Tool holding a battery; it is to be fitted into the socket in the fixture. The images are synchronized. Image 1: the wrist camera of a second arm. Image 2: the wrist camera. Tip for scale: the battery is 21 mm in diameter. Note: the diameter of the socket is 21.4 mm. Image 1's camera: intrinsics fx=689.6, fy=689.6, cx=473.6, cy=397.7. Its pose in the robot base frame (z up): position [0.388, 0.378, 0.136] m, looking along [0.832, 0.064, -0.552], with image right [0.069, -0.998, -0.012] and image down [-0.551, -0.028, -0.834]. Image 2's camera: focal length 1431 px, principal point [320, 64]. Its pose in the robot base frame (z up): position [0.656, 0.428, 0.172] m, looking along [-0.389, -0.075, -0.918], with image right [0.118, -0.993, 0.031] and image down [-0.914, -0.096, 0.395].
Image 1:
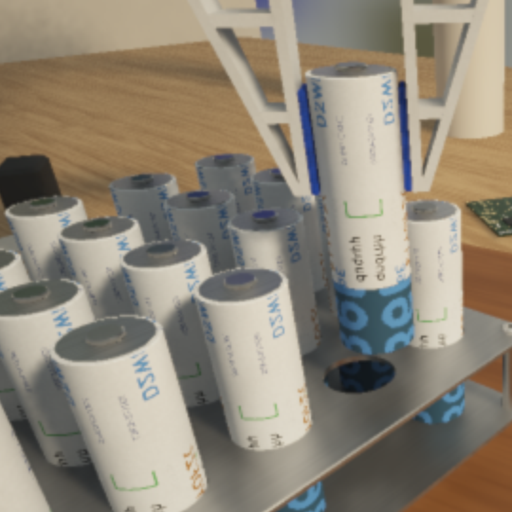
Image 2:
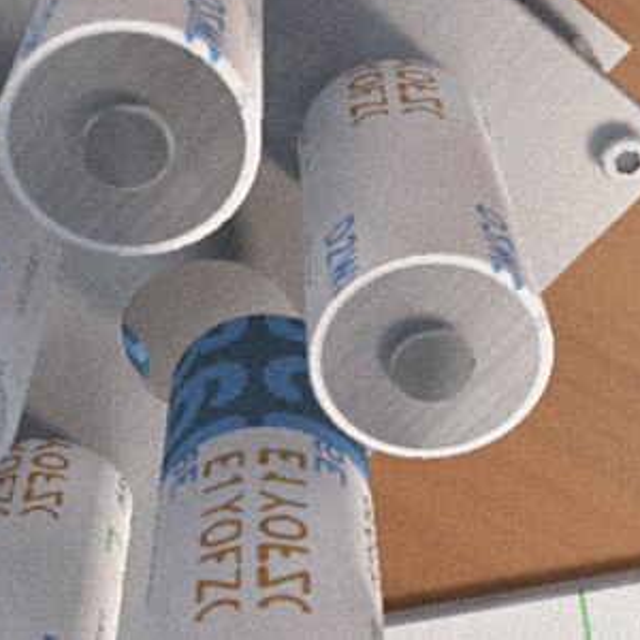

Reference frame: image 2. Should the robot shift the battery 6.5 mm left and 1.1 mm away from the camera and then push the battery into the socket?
Yes. It's already straight, so go ahead.
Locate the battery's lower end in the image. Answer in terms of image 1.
[378, 337]
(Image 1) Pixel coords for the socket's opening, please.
[359, 373]
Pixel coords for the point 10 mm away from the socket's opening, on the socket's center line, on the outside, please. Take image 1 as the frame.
[355, 344]
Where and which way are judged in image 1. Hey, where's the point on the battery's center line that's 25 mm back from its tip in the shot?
[369, 254]
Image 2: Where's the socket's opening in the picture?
[210, 338]
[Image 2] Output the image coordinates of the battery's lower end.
[265, 392]
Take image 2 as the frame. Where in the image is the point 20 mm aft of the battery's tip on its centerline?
[264, 517]
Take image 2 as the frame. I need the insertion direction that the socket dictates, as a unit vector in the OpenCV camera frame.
[-0.03, -0.39, 0.92]
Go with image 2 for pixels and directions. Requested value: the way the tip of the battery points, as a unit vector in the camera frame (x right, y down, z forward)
[-0.03, -0.39, 0.92]
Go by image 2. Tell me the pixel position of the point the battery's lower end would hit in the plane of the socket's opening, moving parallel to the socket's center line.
[266, 332]
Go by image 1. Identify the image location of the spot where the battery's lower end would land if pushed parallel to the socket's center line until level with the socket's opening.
[381, 371]
